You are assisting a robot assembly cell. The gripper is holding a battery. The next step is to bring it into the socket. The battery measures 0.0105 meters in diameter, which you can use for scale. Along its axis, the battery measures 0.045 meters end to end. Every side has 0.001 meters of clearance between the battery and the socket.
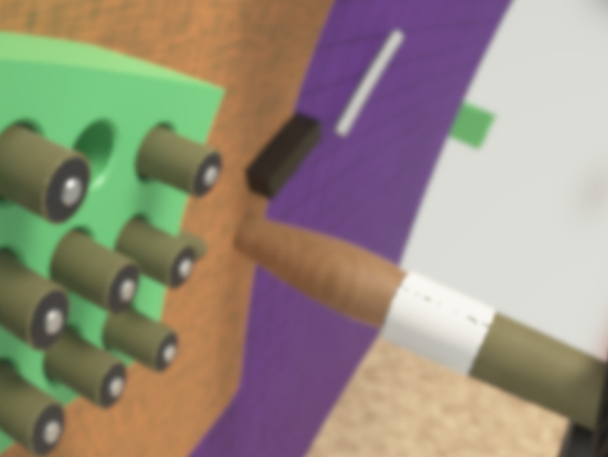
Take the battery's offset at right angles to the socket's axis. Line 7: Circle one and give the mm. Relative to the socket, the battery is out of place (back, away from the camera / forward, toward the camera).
Forward, toward the camera, 3.5 mm
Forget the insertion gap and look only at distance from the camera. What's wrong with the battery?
Too close to the camera.
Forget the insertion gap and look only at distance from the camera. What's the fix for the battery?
Move it away from the camera.
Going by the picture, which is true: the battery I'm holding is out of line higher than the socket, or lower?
lower
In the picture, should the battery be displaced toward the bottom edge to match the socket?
No
